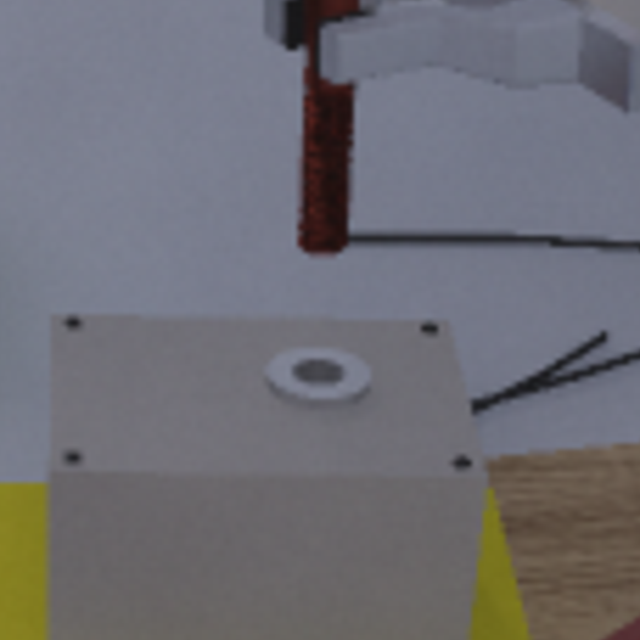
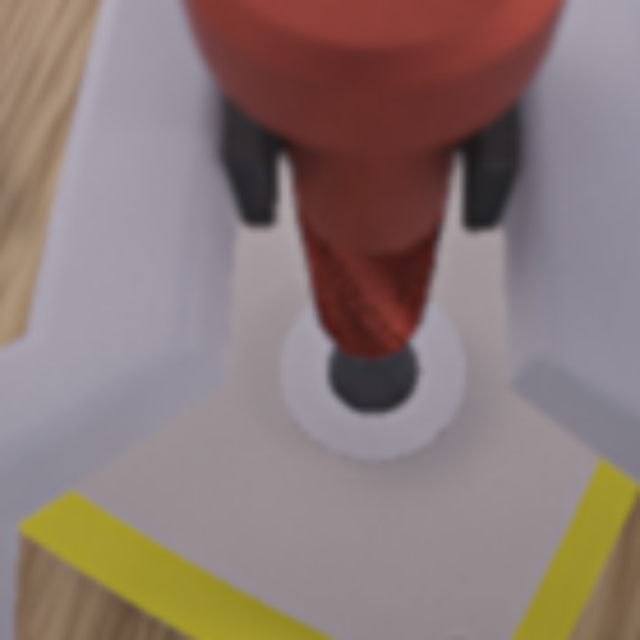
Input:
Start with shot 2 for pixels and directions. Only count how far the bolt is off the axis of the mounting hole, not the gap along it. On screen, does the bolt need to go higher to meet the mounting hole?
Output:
No
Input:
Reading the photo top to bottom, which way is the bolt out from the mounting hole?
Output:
Toward the top
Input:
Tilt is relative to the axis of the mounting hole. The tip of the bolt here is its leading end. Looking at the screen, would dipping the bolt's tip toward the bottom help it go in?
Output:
No
